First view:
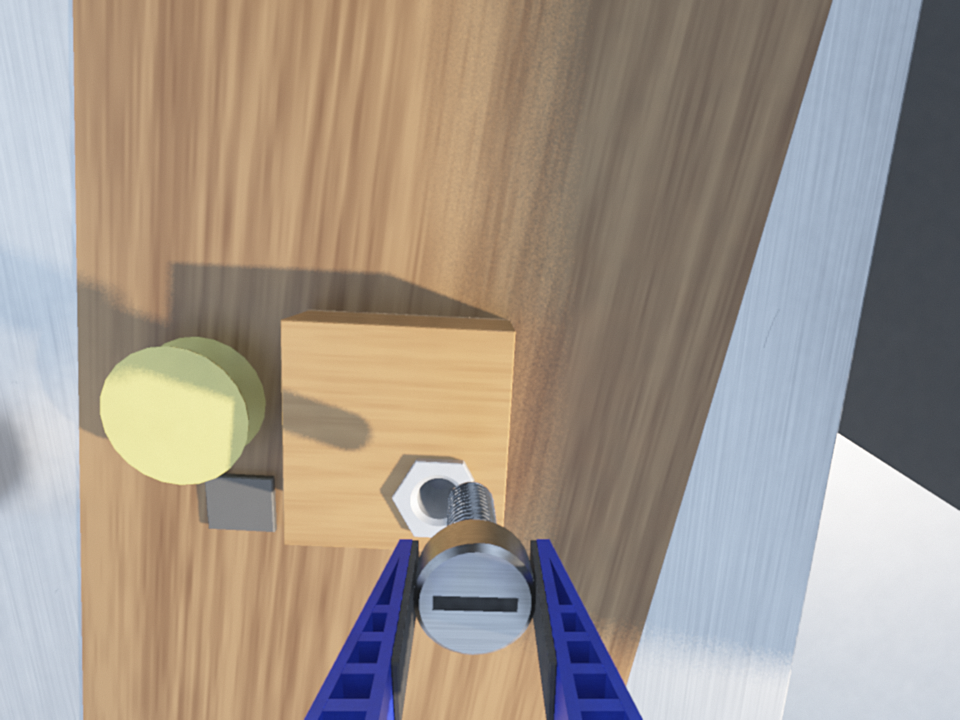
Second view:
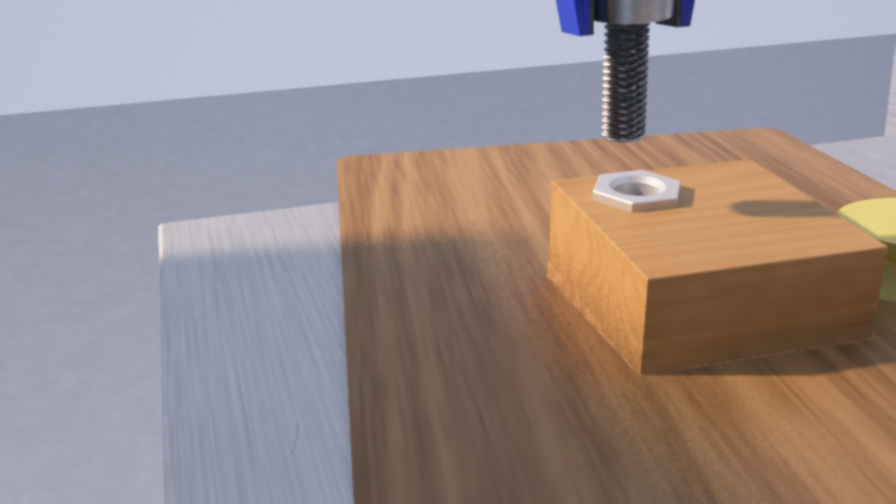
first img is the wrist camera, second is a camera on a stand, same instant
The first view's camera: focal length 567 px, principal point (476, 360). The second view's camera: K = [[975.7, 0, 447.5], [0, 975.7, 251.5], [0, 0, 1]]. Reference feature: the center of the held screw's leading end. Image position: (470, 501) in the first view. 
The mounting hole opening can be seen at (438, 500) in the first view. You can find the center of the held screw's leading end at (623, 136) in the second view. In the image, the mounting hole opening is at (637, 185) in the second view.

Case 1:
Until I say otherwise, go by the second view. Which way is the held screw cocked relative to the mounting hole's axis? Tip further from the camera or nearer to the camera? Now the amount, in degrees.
further, 1°
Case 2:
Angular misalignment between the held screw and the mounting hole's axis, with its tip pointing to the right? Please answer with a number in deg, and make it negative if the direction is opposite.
1
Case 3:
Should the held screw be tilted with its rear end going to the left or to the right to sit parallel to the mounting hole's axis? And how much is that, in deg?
right, 1°
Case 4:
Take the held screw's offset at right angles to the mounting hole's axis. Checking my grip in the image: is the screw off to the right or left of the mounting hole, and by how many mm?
Left, 6.3 mm
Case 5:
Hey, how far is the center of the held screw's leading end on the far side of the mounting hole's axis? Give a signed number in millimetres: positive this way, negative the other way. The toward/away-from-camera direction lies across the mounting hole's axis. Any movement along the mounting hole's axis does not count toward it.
-15.6
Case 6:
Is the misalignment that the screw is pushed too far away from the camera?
No
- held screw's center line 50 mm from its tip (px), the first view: (474, 585)
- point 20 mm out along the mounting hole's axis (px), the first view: (434, 525)
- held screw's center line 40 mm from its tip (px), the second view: (627, 25)
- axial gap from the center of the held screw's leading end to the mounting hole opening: 24.6 mm
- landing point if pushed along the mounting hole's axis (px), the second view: (619, 200)
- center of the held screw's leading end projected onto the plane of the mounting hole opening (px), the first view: (471, 474)
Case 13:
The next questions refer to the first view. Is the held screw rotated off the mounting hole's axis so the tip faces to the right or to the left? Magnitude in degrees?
left, 2°
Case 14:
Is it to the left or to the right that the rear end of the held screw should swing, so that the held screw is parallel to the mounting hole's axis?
left
